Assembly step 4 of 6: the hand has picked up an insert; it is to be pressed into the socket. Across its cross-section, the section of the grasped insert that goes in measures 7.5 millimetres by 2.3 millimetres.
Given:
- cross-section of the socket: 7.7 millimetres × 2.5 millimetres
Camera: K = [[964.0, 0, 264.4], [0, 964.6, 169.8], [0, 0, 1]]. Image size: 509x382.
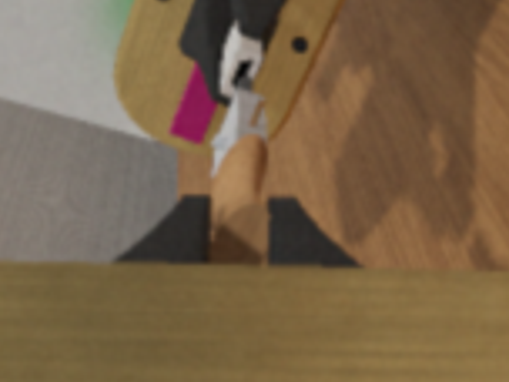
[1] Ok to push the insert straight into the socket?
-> Yes. It's lined up and straight, so guide it straight in.
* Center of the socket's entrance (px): (241, 74)
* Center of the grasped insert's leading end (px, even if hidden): (240, 89)
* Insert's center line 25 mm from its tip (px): (239, 136)
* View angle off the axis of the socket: 18°
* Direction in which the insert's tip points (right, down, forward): [-0.01, -0.41, 0.91]
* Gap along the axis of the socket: 9.4 mm
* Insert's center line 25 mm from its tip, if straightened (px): (239, 136)
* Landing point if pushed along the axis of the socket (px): (241, 74)
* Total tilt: 0°
